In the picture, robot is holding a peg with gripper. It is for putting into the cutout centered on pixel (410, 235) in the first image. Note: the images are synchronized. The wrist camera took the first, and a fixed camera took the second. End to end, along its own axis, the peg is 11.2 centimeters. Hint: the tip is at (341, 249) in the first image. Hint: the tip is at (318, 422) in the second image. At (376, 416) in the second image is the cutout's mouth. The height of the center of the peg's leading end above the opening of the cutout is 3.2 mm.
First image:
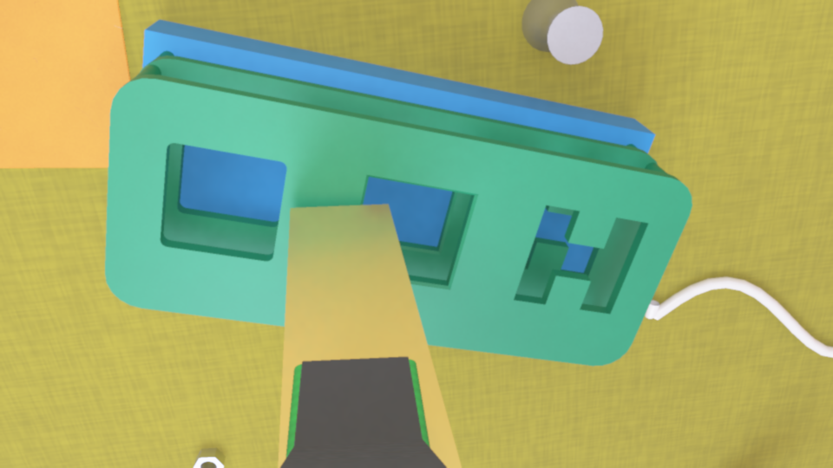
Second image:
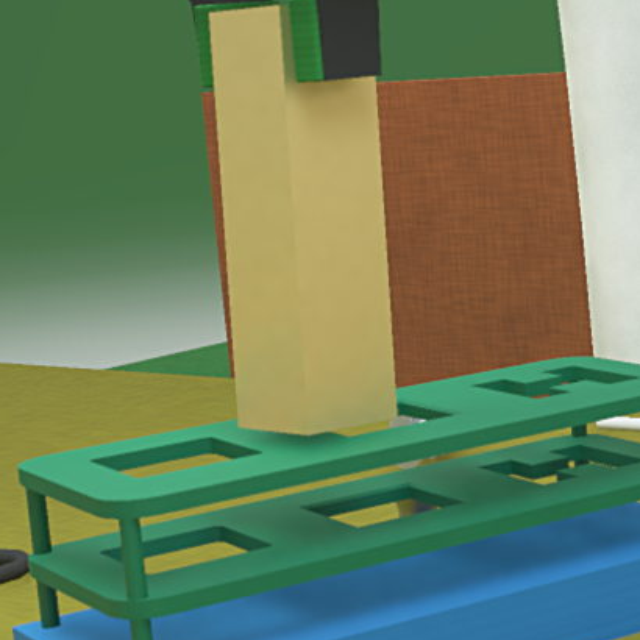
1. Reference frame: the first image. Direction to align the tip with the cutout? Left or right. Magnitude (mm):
Right, 22.9 mm
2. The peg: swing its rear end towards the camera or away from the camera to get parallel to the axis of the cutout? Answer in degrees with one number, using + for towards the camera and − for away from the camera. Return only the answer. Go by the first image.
0
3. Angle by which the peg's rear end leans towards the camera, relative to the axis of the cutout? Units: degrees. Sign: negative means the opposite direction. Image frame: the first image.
0
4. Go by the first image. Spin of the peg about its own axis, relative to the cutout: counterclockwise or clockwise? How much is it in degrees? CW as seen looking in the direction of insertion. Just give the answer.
Counterclockwise, 12 deg
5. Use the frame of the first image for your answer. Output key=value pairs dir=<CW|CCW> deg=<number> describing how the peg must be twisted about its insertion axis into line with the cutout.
dir=CW deg=12
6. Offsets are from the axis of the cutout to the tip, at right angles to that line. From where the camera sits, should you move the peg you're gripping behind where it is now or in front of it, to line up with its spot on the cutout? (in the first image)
In front
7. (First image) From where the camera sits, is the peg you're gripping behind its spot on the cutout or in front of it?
Behind
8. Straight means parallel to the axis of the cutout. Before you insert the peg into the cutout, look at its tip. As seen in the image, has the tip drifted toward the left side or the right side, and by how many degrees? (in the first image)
The left side, 3 degrees
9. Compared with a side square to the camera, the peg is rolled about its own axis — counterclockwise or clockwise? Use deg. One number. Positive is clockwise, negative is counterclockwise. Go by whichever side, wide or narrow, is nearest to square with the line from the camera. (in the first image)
4
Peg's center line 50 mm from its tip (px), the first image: (350, 339)
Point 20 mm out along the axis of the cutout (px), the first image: (417, 265)
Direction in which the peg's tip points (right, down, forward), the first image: [-0.15, -0.44, 0.88]
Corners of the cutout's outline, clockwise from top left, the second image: (293, 420), (401, 399), (461, 413), (350, 435)
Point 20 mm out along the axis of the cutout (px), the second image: (370, 347)
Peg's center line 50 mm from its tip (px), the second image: (305, 239)
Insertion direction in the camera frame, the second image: [0.07, 0.99, 0.13]
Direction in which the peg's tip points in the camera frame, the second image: [0.05, 0.99, 0.09]
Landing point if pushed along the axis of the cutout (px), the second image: (319, 433)
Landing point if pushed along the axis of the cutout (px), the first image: (341, 244)
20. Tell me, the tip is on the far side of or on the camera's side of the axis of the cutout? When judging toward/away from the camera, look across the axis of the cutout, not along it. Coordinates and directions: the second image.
Camera's side
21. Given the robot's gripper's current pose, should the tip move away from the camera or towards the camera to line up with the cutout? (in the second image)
Away
